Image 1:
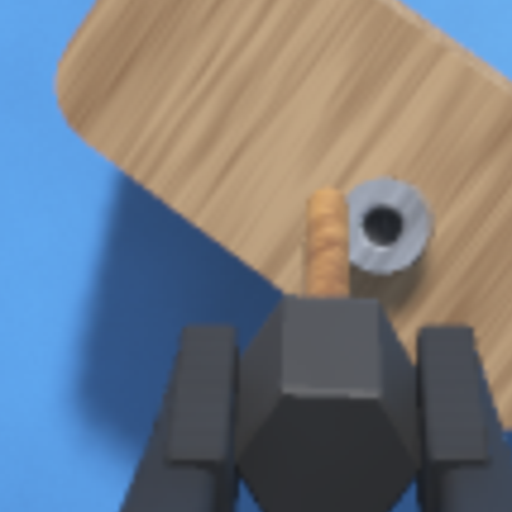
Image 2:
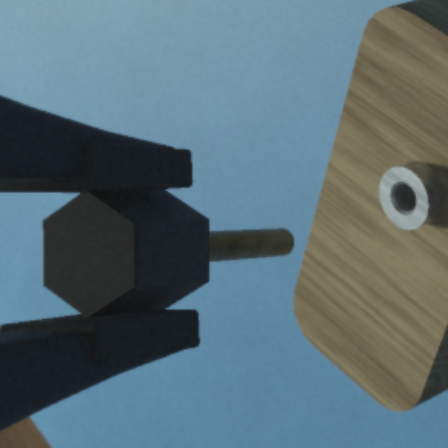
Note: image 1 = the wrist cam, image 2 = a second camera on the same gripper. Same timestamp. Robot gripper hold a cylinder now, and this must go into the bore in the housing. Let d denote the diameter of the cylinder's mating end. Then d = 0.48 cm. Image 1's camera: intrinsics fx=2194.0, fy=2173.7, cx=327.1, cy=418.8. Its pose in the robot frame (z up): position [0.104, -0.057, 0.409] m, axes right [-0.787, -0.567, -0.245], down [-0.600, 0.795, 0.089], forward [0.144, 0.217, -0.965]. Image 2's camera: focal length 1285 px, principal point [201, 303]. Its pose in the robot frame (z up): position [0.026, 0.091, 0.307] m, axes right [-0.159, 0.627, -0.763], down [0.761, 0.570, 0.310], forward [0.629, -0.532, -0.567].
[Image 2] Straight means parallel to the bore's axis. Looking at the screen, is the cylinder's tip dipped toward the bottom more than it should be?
Yes

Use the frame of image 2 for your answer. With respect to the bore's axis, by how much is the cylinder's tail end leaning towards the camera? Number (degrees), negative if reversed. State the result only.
26

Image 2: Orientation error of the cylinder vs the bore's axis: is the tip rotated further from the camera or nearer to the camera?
further

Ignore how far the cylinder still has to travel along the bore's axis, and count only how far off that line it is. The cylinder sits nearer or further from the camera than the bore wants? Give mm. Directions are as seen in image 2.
Further, 2 mm.

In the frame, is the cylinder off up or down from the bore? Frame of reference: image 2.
up

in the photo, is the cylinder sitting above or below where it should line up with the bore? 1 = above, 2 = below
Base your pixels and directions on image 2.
1
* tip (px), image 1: [327, 207]
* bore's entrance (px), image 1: [381, 225]
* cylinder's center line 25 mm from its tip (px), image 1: [327, 304]
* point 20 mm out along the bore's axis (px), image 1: [343, 226]
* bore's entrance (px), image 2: [403, 198]
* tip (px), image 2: [281, 242]
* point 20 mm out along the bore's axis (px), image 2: [325, 229]
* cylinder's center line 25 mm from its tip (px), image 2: [210, 246]
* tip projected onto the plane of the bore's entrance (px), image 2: [394, 198]
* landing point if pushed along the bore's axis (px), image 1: [382, 208]

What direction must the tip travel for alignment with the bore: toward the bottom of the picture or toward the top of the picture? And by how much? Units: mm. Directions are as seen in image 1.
down, 2 mm
